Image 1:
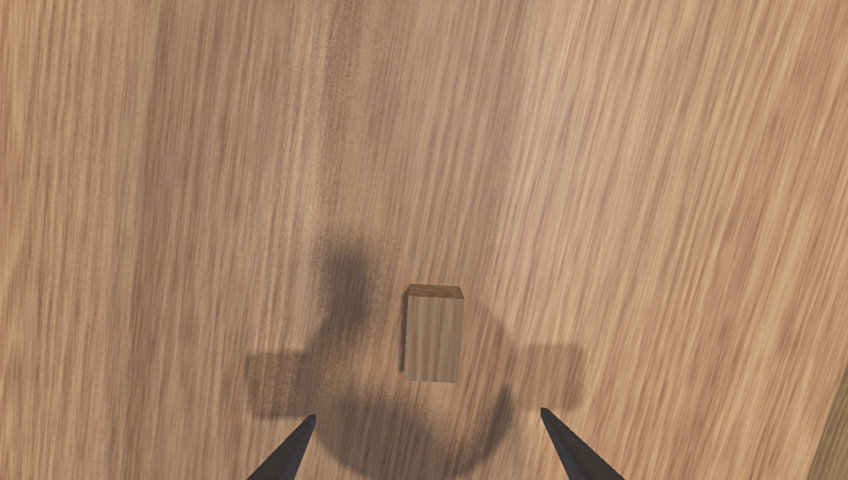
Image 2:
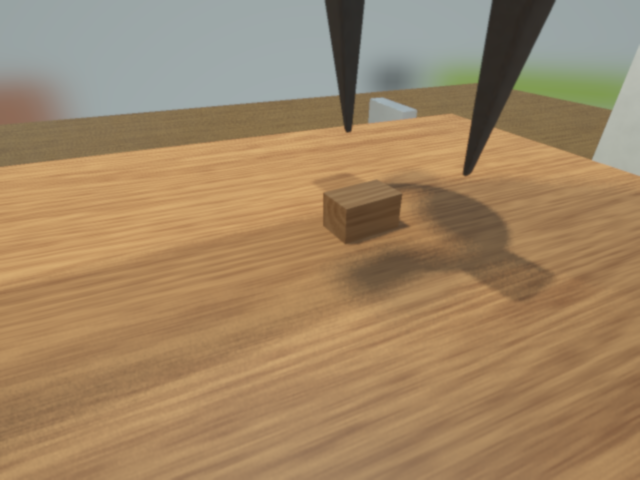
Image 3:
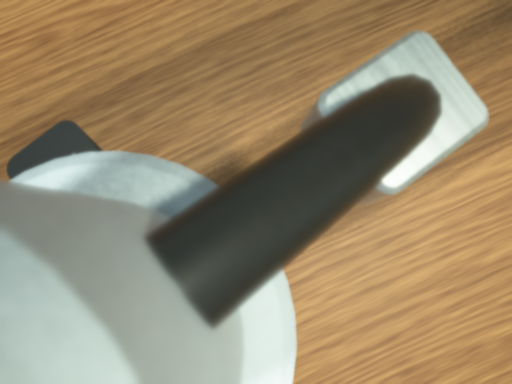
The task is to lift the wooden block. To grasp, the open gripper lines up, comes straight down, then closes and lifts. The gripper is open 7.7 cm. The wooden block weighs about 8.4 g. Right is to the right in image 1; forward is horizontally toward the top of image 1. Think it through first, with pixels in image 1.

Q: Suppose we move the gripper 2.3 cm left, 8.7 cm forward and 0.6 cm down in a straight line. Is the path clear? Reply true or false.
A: Path of the gripper's tip: [428, 415] to [356, 157]
Height above the table: 3.8 cm to 3.3 cm
Nothing is in the way.
Answer: true
